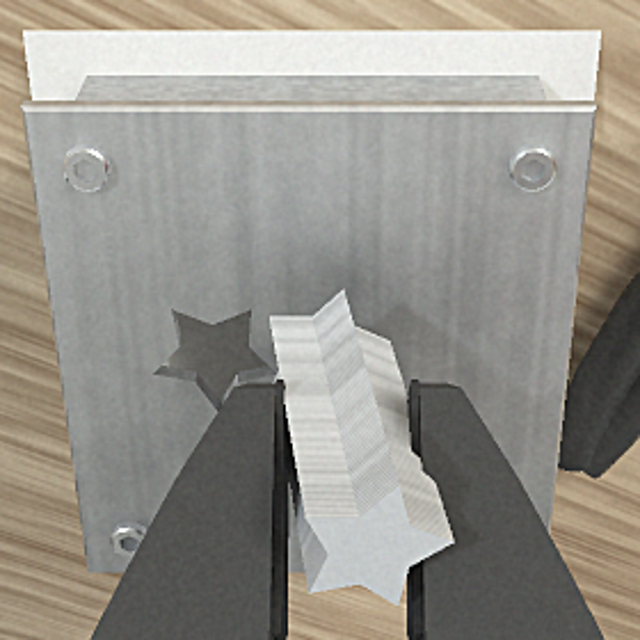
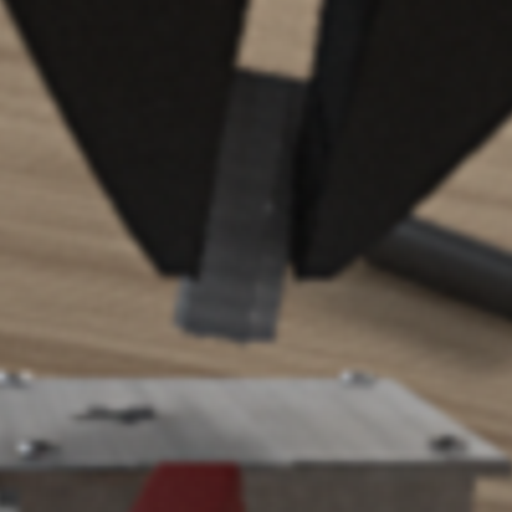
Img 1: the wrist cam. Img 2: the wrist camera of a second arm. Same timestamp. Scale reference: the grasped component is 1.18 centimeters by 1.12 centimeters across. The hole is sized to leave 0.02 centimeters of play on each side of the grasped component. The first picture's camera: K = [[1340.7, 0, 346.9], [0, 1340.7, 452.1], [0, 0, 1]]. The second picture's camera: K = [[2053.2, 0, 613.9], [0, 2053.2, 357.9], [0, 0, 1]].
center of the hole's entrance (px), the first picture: (214, 356)
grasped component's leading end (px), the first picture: (324, 346)
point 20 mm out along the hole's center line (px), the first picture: (196, 472)
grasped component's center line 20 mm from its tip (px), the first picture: (354, 470)
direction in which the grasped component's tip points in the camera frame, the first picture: [-0.14, -0.57, 0.81]
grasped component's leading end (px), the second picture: (220, 336)
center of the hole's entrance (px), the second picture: (123, 414)
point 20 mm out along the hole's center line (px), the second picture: (126, 231)
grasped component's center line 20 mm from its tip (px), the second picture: (249, 161)
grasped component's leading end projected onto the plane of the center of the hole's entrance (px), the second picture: (219, 405)
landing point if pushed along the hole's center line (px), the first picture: (325, 305)
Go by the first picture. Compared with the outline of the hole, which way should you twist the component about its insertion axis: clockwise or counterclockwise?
Twist it clockwise.
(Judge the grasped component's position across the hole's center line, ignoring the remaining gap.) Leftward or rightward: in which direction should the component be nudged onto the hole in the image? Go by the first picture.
Leftward
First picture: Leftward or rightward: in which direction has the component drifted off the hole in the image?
Rightward
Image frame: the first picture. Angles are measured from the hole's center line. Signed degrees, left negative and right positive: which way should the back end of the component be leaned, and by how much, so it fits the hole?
-8°
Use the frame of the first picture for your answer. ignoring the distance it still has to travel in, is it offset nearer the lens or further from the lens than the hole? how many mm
nearer the lens, 7.1 mm
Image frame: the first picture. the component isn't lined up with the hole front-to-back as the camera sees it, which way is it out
forward, toward the camera
